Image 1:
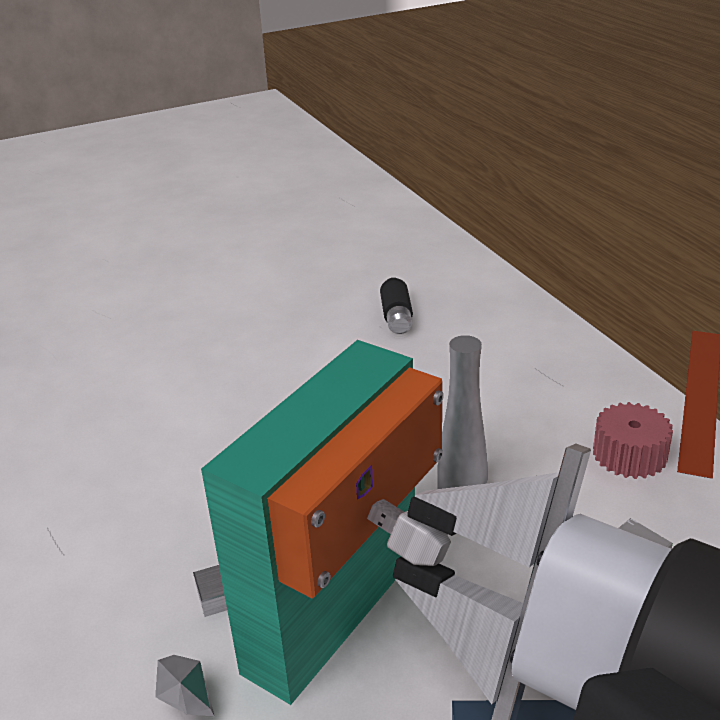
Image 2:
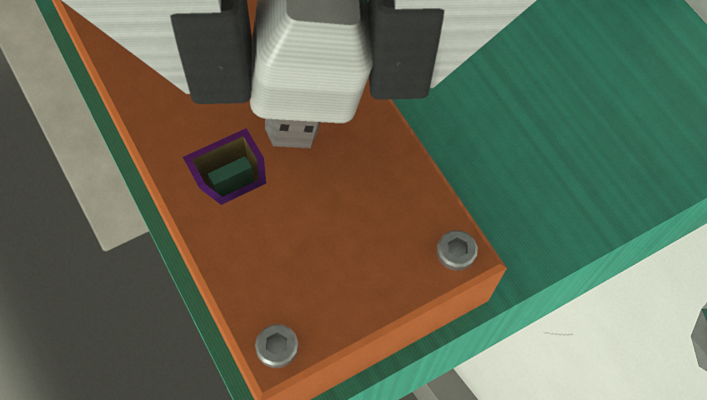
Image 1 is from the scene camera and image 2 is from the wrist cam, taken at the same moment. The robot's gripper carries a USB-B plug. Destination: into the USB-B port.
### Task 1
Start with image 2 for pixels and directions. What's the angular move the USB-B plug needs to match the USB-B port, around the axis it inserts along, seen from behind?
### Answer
27 degrees counterclockwise
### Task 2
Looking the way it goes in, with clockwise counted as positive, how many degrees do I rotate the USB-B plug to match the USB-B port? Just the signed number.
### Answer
-27
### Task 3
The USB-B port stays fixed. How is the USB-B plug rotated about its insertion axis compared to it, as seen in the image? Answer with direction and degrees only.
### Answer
clockwise 27 degrees
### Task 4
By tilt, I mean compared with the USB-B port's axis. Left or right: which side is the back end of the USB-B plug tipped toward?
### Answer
Right
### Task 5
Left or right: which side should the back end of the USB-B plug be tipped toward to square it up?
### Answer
Left
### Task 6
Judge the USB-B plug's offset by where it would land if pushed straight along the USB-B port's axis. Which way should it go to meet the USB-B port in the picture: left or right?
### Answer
Left
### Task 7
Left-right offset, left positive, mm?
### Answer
-10.2 mm
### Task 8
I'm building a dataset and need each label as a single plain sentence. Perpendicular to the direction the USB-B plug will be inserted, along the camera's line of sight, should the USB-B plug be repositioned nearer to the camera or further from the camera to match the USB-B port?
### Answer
It should be repositioned nearer to the camera.
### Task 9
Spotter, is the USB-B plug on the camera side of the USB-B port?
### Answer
No
